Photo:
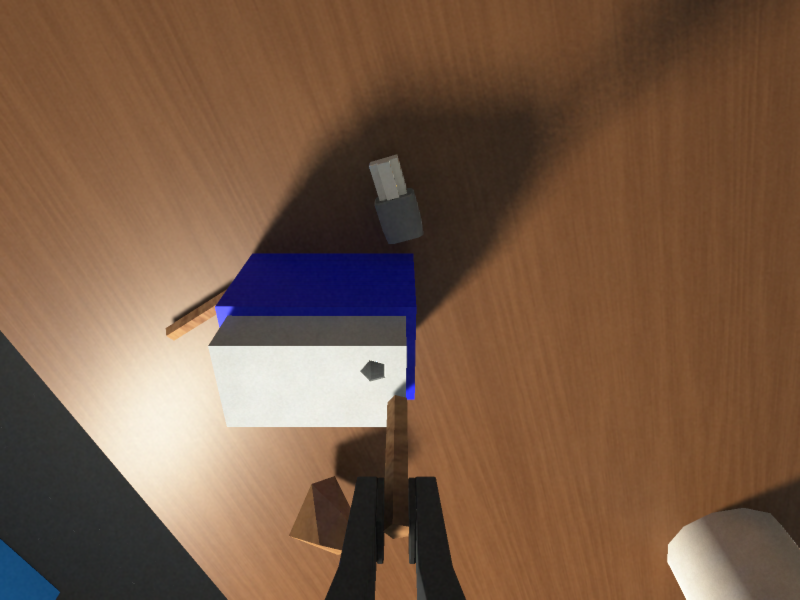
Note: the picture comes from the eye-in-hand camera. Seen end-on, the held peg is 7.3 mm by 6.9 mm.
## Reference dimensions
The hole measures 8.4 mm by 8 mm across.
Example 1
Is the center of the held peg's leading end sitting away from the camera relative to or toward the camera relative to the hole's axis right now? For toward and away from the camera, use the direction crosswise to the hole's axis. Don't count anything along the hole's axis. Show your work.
Tip at [398, 402], hole at [374, 370]
Gap along the axis ≈ 2.1 mm
Pushed straight in, it lands at [398, 398]
Its miss has a component of 26.7 px away from the camera
Scale that way ≈ 2.28 px/mm
Offset = 26.7 / 2.28 = 11.7 mm
Answer: Away
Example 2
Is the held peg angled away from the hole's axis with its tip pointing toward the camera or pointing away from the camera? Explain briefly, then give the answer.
If it were straight, the held peg would be seen about 41° from end-on
It's seen about 46° from end-on
Its back end leans 46 - 41 = 5° away from the camera, so its tip points toward the camera
Answer: Toward
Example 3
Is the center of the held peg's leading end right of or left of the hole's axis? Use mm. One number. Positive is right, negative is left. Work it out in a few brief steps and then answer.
Tip at [398, 402], hole at [374, 370]
Gap along the axis ≈ 2.1 mm
Pushed straight in, it lands at [398, 398]
Its miss has a component of 25.4 px right
Scale that way ≈ 2.89 px/mm
Offset = 25.4 / 2.89 = 8.8 mm
Answer: +8.8
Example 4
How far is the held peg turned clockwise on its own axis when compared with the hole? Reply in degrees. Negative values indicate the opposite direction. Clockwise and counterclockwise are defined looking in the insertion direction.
0
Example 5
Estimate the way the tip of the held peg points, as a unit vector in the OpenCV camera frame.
[0.00, -0.56, 0.83]
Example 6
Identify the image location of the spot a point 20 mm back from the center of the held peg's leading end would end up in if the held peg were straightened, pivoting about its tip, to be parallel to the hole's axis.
[397, 445]
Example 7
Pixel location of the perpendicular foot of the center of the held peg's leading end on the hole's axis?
[373, 374]
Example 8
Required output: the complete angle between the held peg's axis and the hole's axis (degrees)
5
